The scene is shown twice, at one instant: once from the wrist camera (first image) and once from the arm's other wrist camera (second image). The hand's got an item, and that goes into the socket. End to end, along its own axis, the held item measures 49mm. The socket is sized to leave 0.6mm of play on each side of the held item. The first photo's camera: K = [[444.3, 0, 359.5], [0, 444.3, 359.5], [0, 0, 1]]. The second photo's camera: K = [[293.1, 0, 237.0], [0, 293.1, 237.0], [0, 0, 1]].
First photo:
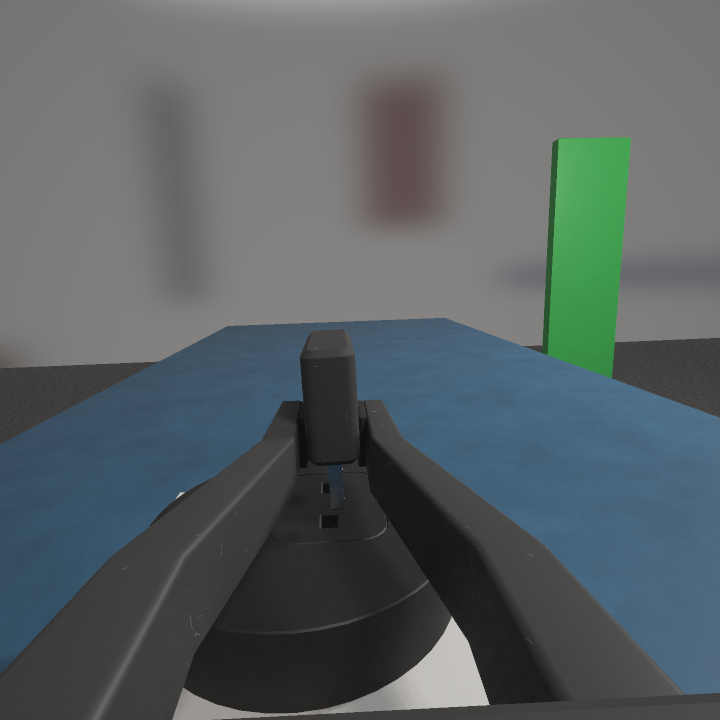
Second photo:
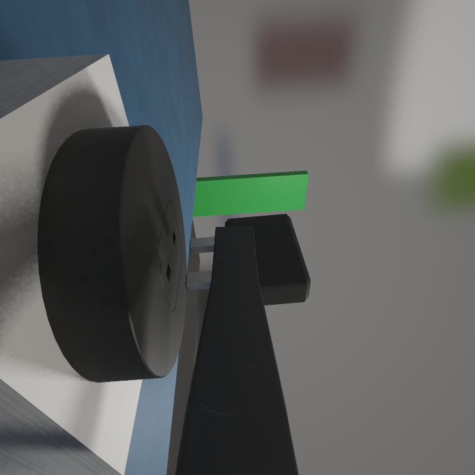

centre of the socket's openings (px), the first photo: (329, 502)
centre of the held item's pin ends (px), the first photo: (337, 487)
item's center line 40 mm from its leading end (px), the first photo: (329, 366)
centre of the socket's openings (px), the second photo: (172, 253)
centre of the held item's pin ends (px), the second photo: (188, 262)
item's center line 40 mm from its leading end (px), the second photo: (278, 255)
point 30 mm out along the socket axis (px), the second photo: (239, 248)
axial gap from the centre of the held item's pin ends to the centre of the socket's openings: 7 mm
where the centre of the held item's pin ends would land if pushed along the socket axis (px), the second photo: (172, 263)
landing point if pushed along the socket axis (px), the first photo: (338, 507)
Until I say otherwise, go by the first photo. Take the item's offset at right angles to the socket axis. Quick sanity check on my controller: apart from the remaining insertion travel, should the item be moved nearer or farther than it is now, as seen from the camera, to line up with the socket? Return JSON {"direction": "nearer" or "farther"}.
{"direction": "farther"}
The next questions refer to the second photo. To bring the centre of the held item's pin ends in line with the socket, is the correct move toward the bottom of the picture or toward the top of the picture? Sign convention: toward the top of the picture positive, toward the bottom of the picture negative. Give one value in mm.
5
